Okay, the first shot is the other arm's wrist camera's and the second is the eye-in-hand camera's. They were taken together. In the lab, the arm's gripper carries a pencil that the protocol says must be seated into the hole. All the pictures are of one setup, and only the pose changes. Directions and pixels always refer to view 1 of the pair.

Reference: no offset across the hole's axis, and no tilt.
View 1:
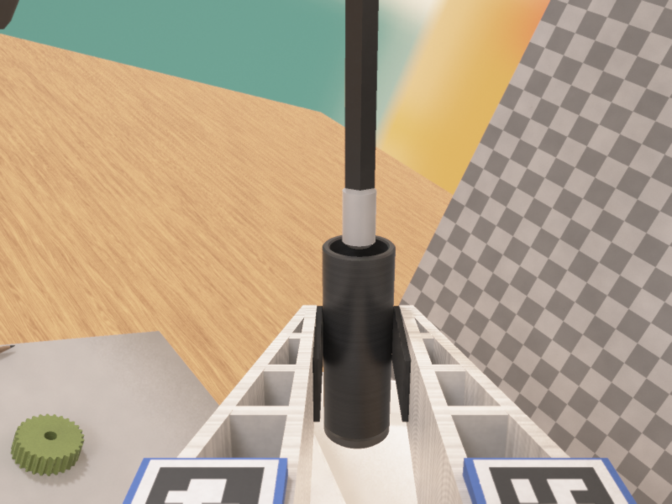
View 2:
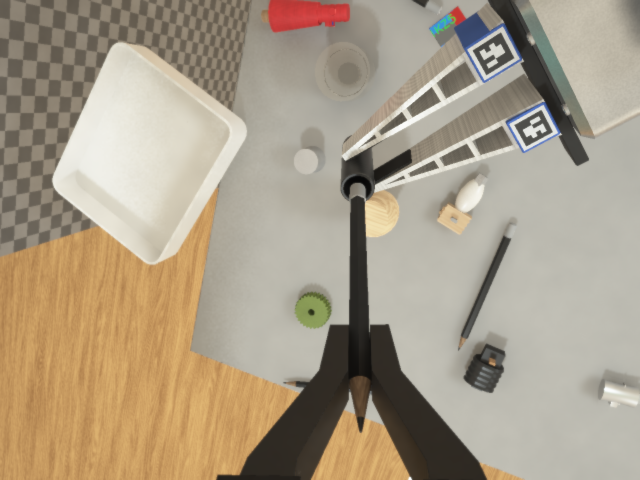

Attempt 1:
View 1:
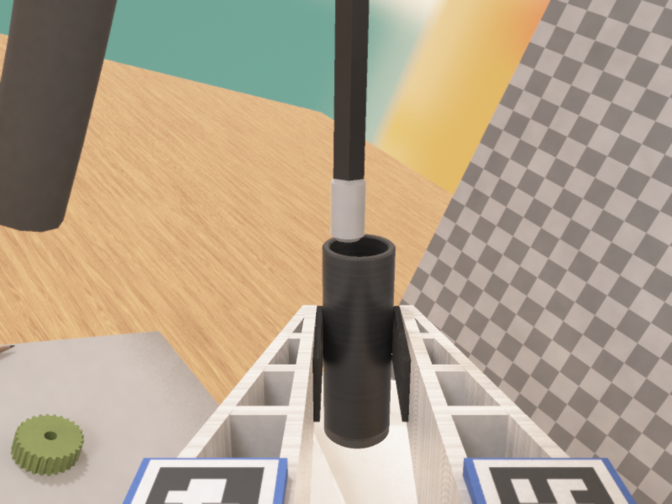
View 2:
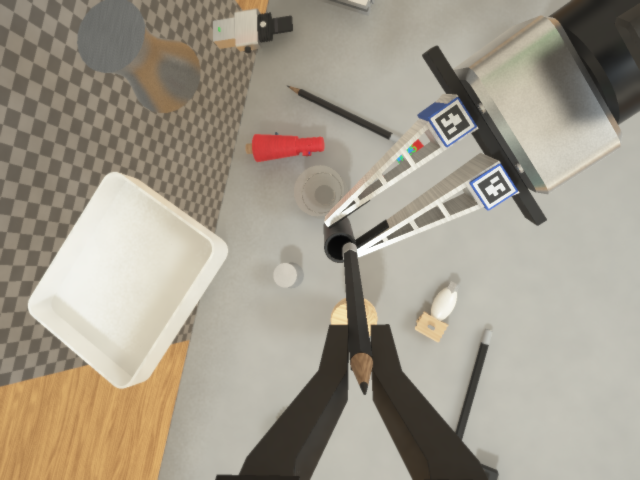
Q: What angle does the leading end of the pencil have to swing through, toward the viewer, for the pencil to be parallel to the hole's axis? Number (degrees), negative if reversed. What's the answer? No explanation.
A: -1.4
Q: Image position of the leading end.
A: [347, 238]
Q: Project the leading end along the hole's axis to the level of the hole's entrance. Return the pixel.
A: [347, 251]

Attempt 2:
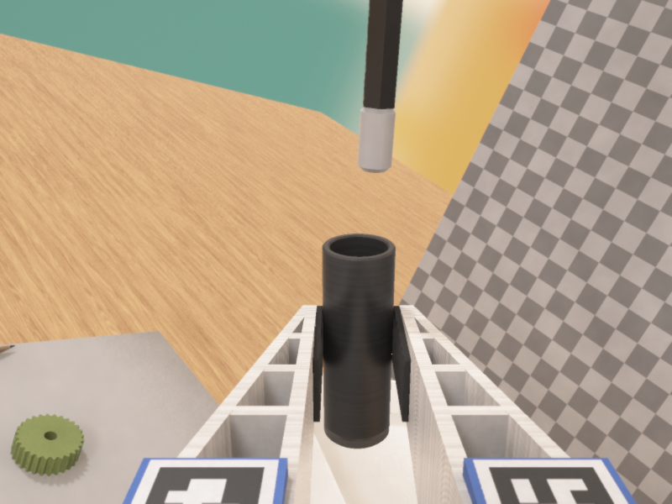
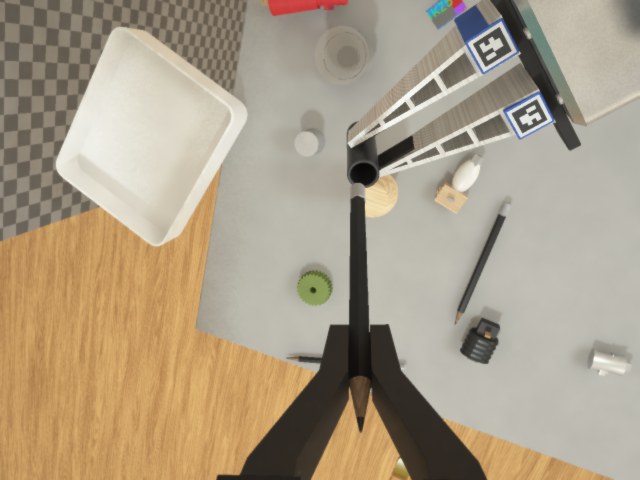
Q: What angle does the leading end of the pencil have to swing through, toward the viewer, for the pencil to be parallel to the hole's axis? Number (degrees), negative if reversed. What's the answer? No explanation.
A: 0.6
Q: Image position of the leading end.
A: [374, 169]
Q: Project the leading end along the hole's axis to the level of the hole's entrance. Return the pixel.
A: [372, 242]
